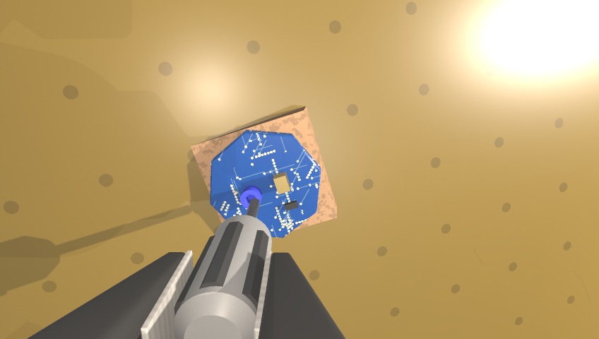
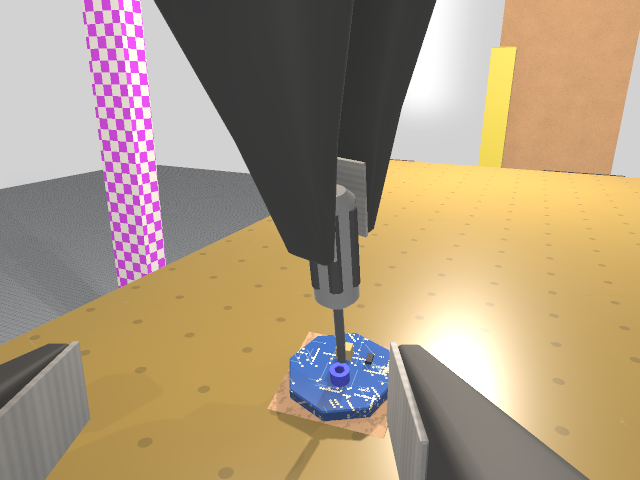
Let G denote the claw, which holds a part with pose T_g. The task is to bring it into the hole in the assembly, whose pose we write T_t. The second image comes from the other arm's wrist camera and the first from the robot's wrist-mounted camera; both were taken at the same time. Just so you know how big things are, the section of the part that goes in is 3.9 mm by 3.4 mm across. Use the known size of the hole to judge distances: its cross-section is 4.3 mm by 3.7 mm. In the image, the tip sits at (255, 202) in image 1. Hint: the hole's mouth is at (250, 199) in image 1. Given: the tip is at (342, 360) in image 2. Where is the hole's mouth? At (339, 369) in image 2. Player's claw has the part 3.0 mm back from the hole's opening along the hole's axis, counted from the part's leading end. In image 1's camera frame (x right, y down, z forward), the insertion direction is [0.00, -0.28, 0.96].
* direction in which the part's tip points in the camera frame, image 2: [0.08, 0.86, 0.50]
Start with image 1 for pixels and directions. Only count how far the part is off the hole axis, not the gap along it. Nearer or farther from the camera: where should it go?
farther
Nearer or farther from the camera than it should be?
nearer
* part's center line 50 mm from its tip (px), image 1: (234, 268)
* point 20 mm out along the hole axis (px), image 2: (337, 332)
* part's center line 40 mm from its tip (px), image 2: (336, 281)
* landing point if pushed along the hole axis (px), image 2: (342, 366)
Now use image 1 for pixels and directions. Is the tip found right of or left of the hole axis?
right
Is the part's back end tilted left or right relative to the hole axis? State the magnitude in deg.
left, 0.4°
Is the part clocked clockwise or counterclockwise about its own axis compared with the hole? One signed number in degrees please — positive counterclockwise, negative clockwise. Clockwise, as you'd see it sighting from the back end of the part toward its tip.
-17.7
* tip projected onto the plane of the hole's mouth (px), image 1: (256, 199)
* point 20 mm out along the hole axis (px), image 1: (243, 220)
